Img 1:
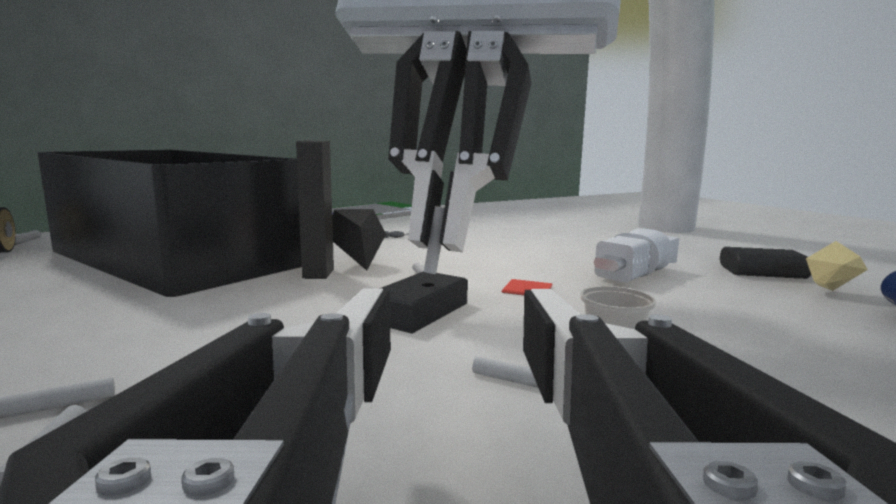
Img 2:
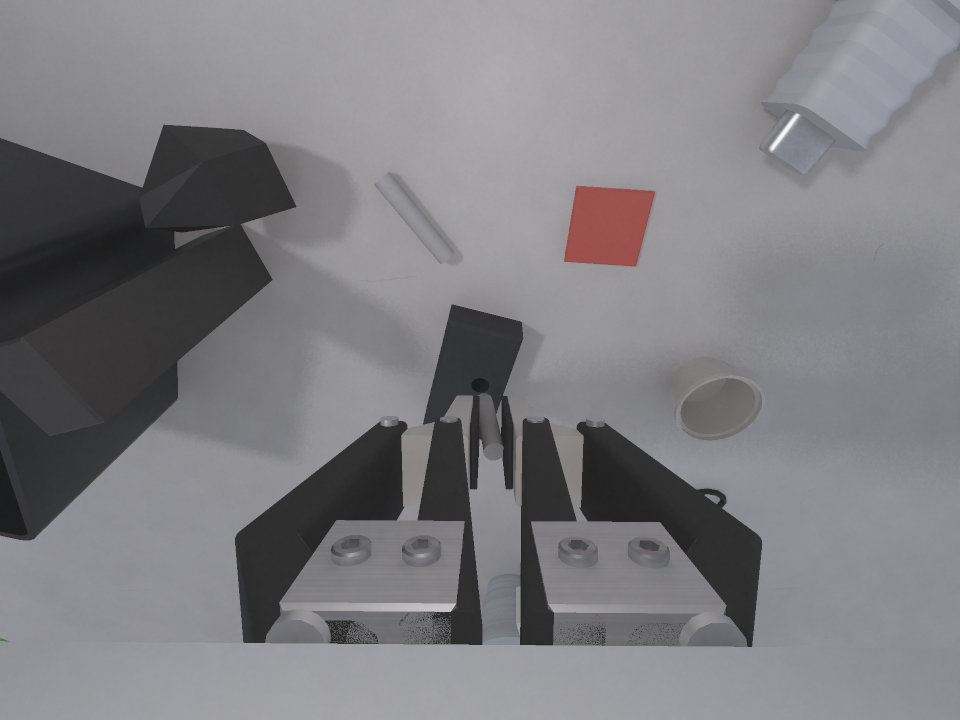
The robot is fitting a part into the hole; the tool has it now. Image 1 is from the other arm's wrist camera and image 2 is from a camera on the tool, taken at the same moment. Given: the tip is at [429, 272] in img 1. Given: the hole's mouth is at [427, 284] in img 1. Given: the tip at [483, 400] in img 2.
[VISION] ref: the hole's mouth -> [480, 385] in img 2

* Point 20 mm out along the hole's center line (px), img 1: [428, 247]
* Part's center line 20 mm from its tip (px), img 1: [436, 233]
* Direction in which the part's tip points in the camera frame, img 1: [-0.18, 0.98, 0.11]
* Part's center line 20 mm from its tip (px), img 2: [489, 428]
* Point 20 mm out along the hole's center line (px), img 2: [478, 417]
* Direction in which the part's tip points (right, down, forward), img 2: [-0.10, -0.40, 0.91]
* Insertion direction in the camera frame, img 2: [0.03, -0.54, 0.84]
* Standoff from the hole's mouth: 7.4 mm
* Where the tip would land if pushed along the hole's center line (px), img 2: [484, 389]
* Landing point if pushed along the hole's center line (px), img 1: [429, 286]
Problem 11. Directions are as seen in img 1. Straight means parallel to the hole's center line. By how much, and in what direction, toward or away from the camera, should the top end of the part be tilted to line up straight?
6° toward the camera
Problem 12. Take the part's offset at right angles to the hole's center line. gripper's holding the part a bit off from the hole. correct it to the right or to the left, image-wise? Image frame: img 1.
to the left
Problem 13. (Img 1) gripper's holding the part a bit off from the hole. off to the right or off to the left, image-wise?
to the right
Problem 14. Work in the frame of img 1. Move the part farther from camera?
Yes
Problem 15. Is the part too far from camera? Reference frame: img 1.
No
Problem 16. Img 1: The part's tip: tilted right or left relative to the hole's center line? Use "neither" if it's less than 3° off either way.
Left
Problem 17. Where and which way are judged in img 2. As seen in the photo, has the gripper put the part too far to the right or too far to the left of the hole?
It has put it too far to the right.
